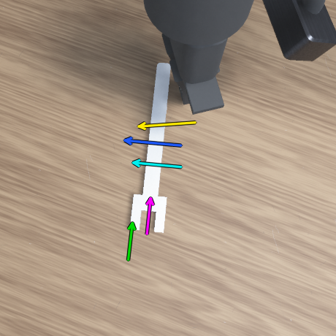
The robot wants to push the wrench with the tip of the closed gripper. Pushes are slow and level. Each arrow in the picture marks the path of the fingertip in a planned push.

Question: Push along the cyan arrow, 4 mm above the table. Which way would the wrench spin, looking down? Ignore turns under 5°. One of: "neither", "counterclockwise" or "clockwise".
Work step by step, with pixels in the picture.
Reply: The push goes from [181, 167] to [133, 162].
In the picture, it goes mostly left.
The center of mass is at [155, 151].
The push's line passes below the center of mass.
Pushing left, below the center of mass, turns it clockwise.
Answer: clockwise
